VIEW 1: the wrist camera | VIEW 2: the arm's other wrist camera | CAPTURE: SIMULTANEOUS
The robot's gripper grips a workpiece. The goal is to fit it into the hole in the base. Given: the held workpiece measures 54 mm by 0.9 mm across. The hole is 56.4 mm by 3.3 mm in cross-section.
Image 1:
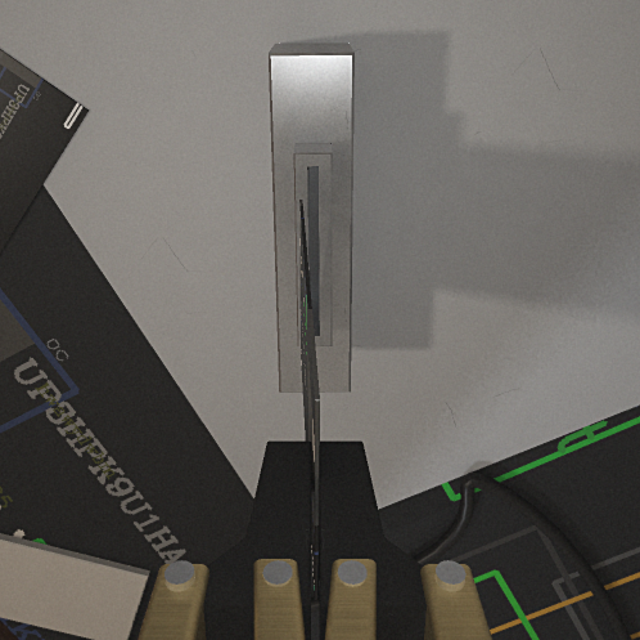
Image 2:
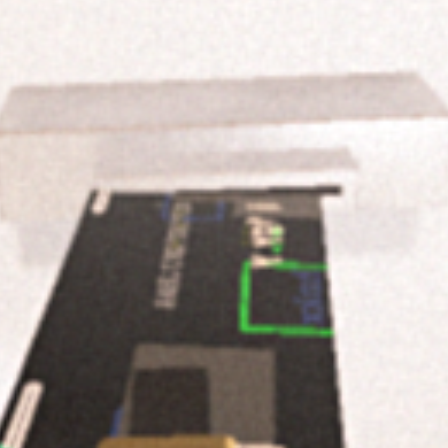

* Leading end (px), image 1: [301, 281]
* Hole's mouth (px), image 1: [313, 255]
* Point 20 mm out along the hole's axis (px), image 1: [313, 281]
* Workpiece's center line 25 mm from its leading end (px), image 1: [304, 328]
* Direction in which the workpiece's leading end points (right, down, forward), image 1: [-0.05, -0.47, 0.88]
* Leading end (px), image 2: [204, 194]
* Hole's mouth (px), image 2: [226, 194]
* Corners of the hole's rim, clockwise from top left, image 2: [110, 192], [342, 184], [342, 196], [110, 205]
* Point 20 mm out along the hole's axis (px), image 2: [233, 233]
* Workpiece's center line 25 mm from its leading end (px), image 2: [196, 251]
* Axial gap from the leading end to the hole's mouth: 7.1 mm
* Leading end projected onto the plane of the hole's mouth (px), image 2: [203, 181]
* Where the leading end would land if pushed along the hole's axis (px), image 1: [302, 272]
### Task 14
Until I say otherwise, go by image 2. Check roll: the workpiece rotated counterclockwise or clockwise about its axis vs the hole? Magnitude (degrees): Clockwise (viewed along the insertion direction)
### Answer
0.5° clockwise
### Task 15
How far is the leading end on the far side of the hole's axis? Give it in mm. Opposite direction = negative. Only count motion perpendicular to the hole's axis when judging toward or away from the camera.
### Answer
-4.4
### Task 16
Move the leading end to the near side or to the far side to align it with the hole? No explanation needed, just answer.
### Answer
Far side
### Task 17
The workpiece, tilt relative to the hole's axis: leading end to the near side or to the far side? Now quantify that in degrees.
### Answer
2.1° to the near side
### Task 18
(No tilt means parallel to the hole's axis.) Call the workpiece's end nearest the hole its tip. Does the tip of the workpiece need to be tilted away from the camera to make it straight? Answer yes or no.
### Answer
yes
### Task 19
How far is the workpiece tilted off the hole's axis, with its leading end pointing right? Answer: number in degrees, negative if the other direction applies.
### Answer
7.3
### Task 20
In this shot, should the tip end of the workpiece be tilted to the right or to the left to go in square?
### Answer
It should be tilted to the left.
